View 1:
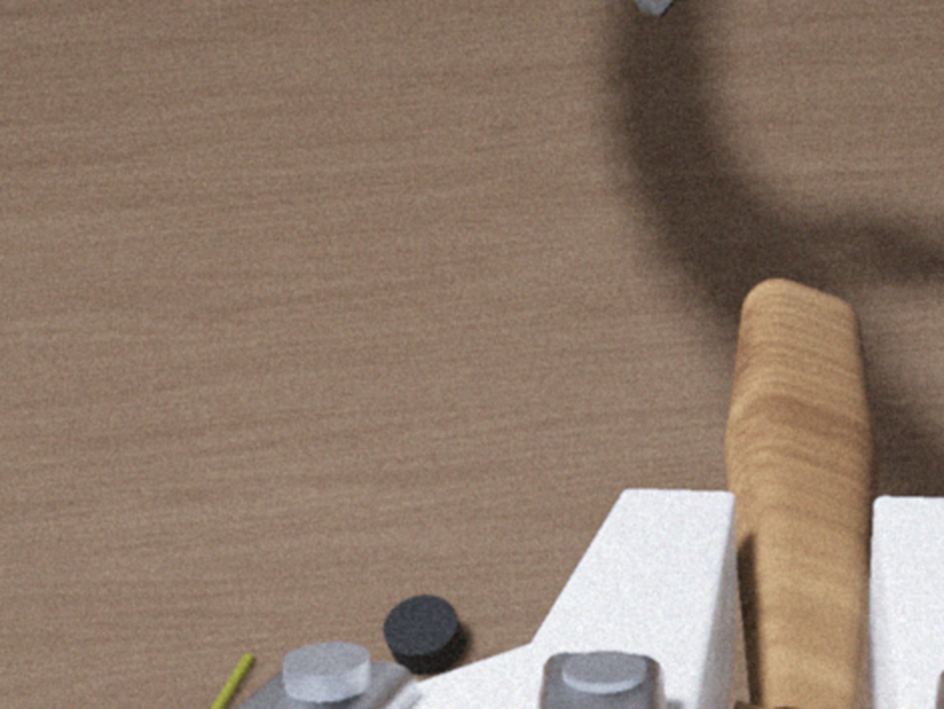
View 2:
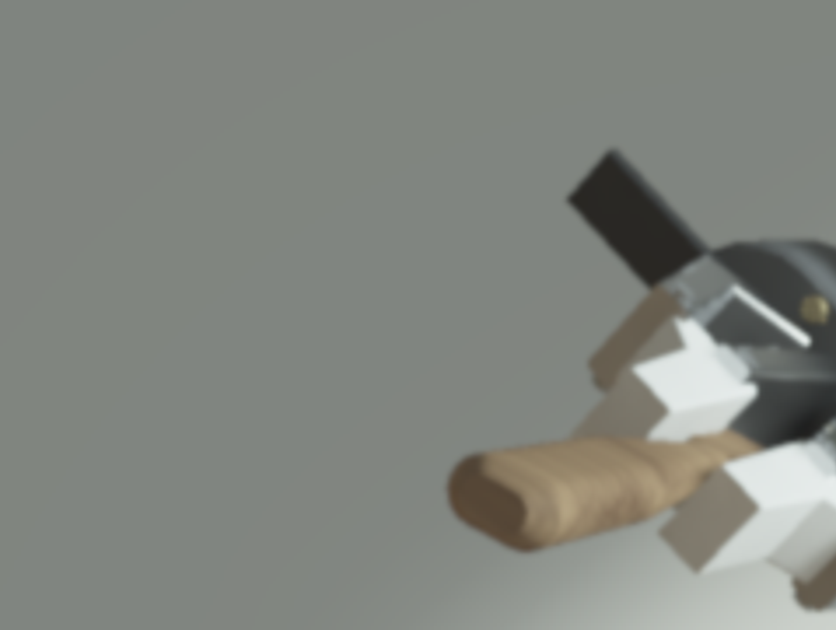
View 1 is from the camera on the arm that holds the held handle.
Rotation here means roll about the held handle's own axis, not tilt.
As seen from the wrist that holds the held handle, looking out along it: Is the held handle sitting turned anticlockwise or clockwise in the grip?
clockwise

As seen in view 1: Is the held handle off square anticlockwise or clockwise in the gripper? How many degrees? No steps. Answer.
clockwise, 19°

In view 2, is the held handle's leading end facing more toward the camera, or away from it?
toward
